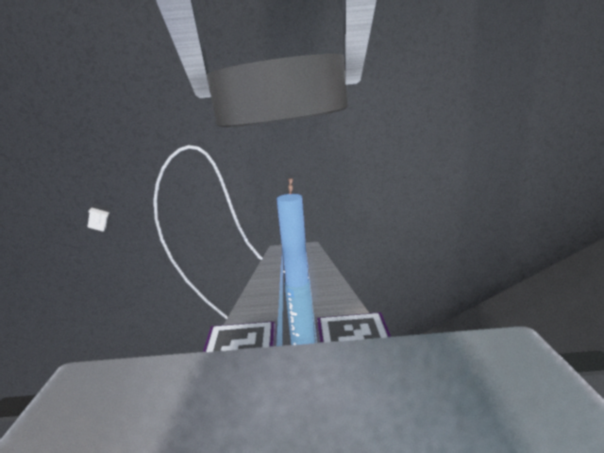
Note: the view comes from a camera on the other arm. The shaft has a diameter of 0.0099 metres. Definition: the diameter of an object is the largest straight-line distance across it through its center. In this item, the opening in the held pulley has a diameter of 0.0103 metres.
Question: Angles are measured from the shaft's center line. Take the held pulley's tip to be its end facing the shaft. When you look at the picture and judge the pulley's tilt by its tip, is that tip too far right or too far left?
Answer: The tip is too far right.

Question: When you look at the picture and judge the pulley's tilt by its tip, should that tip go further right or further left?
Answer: The tip should go further left.

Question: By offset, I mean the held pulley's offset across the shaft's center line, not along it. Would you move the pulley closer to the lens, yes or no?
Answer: Yes
